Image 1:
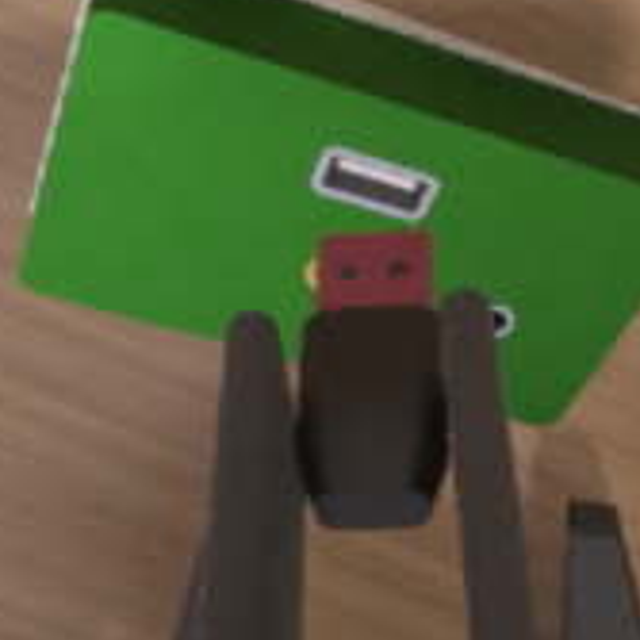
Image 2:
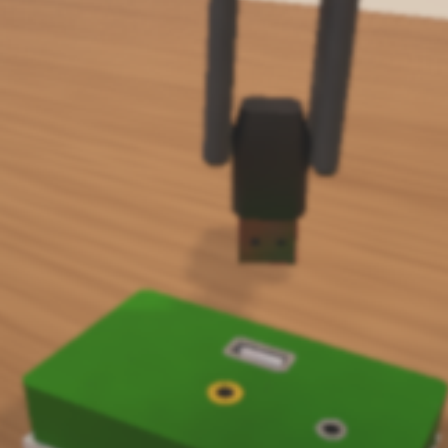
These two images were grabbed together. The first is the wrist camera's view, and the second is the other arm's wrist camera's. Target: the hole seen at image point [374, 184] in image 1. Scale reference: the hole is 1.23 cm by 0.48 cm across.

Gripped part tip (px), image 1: (376, 244)
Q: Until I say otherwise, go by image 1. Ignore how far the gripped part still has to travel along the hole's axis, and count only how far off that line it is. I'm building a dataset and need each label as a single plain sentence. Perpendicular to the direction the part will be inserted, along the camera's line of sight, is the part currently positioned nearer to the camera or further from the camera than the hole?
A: It is positioned nearer to the camera.
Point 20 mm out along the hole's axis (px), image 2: (264, 272)
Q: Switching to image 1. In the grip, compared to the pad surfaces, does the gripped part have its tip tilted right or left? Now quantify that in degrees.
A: Right, 3.6°
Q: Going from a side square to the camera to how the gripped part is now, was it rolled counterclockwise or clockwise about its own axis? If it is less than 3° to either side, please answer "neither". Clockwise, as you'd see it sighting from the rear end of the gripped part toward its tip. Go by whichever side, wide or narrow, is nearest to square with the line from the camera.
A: Counterclockwise
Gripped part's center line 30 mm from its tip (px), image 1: (372, 482)
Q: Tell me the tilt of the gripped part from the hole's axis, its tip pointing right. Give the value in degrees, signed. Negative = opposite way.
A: 1.1
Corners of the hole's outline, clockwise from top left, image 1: (333, 154), (430, 184), (414, 213), (319, 184)
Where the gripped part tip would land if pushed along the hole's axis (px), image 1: (375, 135)
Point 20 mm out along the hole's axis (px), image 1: (375, 297)
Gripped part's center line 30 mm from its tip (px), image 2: (271, 121)
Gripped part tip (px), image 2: (267, 259)
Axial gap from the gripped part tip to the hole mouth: 19.4 mm
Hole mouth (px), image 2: (259, 354)
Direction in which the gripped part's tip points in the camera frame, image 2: [-0.06, 0.74, 0.67]
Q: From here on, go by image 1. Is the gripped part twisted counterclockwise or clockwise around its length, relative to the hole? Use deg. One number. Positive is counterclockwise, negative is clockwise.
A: 27.3
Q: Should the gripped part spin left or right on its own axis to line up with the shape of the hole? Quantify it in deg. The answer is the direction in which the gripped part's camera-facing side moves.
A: Right, 27.3°
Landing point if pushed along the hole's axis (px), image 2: (262, 336)
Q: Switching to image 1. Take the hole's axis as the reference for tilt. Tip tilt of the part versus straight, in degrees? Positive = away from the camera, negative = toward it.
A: -7.7°
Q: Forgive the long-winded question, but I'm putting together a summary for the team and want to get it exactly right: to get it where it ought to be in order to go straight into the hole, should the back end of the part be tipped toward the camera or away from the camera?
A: Toward
